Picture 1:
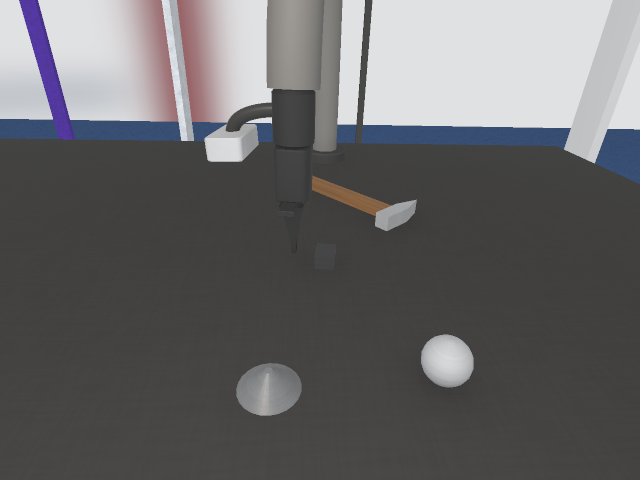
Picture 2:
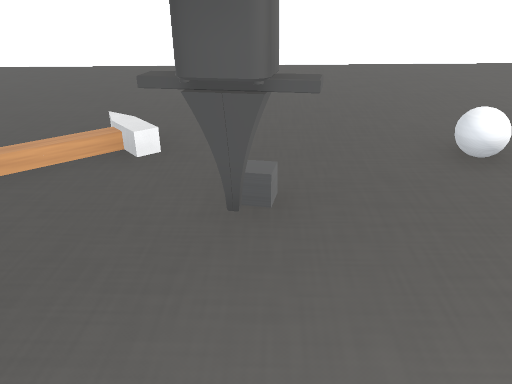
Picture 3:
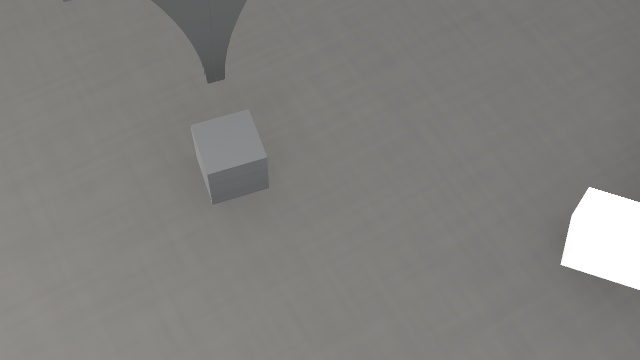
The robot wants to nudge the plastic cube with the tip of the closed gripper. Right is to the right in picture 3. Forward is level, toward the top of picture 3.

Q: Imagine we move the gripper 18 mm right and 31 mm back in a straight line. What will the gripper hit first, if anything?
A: The plastic cube
